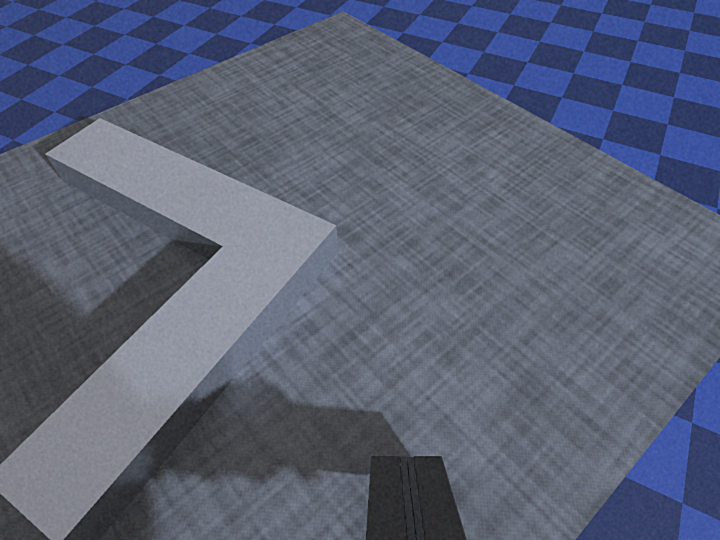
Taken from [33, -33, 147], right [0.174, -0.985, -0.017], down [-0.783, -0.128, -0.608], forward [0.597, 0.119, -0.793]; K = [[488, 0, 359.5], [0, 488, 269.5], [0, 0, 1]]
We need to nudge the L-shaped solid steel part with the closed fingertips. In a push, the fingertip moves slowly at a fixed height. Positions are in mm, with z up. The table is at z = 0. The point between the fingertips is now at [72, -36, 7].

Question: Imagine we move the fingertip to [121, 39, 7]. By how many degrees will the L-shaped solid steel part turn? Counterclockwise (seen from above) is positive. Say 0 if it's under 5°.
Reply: 0

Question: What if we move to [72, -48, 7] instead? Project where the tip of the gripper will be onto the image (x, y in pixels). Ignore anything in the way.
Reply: [451, 480]

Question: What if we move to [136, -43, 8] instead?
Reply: [448, 286]

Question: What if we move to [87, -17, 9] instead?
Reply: [348, 407]
